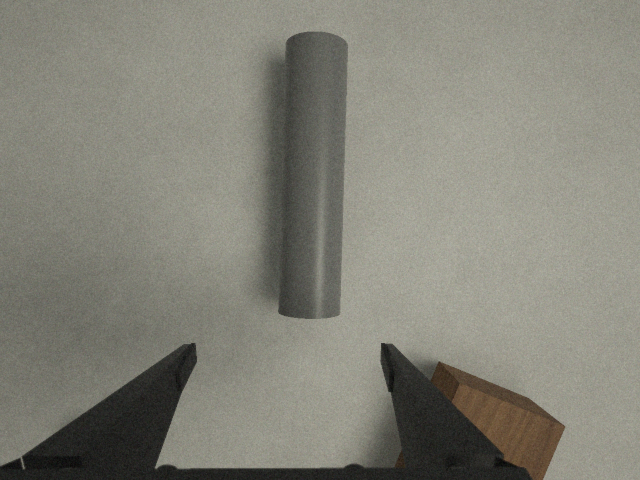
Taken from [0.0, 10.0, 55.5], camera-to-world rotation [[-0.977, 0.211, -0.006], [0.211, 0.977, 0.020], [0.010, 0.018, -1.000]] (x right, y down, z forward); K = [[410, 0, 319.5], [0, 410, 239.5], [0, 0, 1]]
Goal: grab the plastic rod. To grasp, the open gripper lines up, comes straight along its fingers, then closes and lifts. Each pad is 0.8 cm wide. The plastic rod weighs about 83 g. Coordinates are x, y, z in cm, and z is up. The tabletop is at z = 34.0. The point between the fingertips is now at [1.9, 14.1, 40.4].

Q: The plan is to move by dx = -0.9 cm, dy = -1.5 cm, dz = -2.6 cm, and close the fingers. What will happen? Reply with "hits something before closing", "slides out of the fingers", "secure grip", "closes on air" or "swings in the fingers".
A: closes on air
